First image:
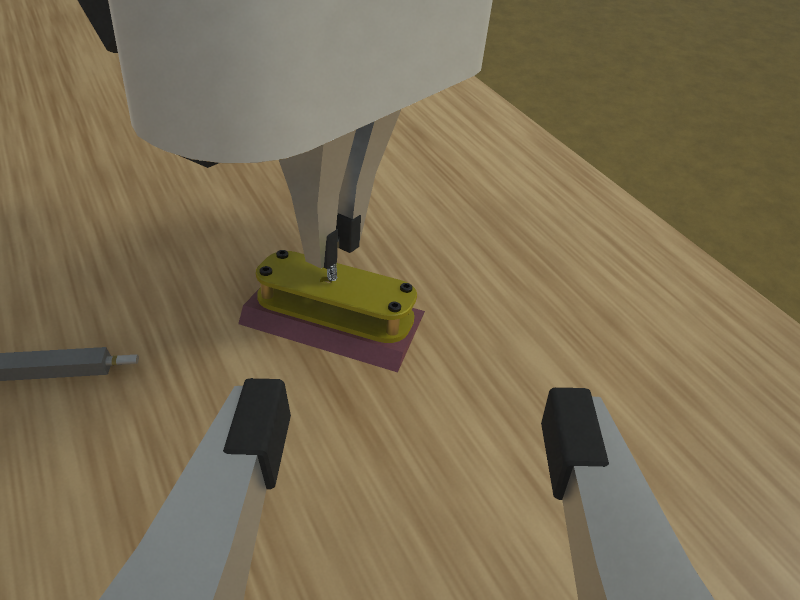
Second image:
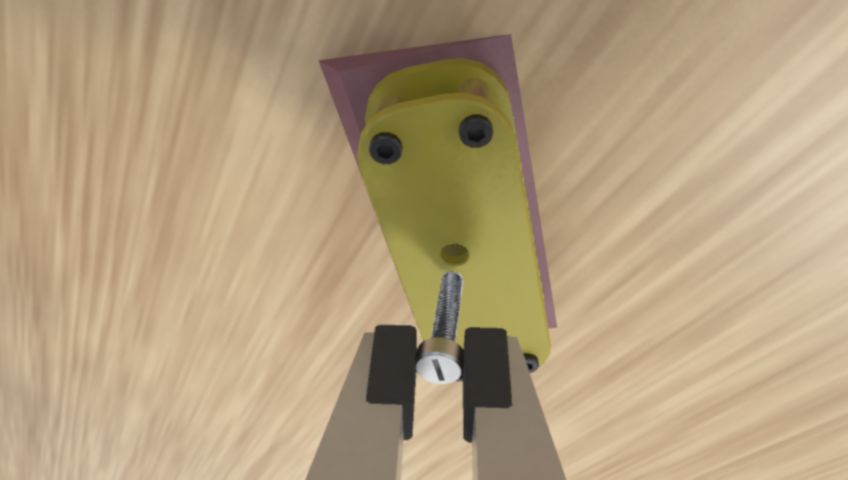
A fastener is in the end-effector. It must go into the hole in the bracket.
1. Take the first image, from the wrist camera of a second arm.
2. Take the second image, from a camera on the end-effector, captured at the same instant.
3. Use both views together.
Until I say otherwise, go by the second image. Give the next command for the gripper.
Tilt the fastener's tail end 6.0° right, pivoting on its tip. Shift the fastener 3.4 mm towards the camera. Then push it straight in.
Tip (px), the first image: [332, 278]
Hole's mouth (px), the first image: [325, 280]
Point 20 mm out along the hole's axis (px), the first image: [326, 237]
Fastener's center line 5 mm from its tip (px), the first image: [331, 268]
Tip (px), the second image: [452, 278]
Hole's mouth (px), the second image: [454, 255]
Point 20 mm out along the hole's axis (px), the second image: [454, 343]
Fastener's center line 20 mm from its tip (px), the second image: [438, 369]
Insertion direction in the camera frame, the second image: [0.04, -0.65, 0.76]
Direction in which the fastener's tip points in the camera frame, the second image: [0.14, -0.65, 0.75]
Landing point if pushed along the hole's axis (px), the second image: [452, 269]
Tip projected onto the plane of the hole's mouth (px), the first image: [332, 283]
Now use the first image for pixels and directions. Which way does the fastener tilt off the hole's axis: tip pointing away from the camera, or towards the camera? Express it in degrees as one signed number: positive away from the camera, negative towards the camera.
4.8
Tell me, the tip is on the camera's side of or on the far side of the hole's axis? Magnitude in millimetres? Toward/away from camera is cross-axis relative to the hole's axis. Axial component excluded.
Camera's side, 2.3 mm
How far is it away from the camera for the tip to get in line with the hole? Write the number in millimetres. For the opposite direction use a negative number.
2.3
